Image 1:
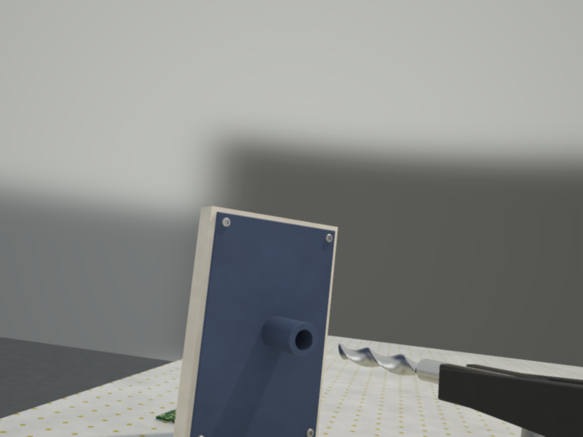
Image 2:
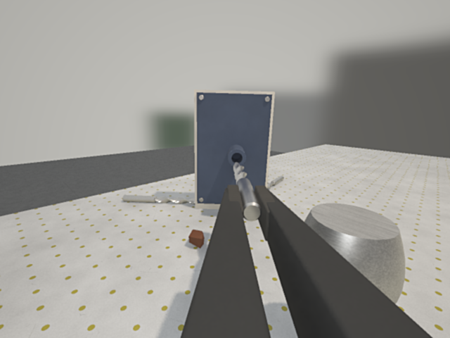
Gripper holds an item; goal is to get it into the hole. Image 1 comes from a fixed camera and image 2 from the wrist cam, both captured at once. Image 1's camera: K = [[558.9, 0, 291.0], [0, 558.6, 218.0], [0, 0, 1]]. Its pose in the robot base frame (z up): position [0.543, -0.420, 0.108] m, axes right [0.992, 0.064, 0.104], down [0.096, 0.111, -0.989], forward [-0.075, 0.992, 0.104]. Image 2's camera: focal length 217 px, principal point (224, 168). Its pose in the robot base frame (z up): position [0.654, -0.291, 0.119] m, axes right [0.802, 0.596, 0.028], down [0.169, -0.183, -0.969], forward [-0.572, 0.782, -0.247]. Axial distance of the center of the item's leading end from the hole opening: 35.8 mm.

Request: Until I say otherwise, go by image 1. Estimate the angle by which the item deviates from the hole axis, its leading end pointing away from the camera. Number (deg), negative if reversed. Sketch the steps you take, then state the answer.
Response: If it were straight, the item would be seen about 38° from end-on
It's seen about 39° from end-on
Its tail end leans 39 - 38 = 1° away from the camera, so its leading end points towards the camera
Answer: -1

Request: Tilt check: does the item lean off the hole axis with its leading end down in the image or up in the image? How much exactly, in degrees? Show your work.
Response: Leading end at (342, 351)
50 mm back along its center line: (415, 367)
If it were straight, that would be at (413, 371)
The difference has a component of 4.2 px up in the image
At about 2.41 px/mm, that's 4.2 / 2.41 = 1.7 mm
Its tail end leans asin(1.7 / 50) = 2° that way, so its leading end points down in the image
Answer: 2 deg down
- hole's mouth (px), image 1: (303, 340)
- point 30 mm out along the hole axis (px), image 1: (336, 348)
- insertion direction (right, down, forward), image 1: [-0.53, 0.03, 0.85]
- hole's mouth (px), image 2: (237, 158)
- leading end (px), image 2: (238, 166)
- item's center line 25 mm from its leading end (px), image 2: (240, 173)
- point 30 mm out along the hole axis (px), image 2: (238, 164)
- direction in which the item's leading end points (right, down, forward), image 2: [0.00, -0.22, 0.98]
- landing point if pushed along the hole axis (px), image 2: (236, 158)
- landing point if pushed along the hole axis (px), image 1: (303, 340)
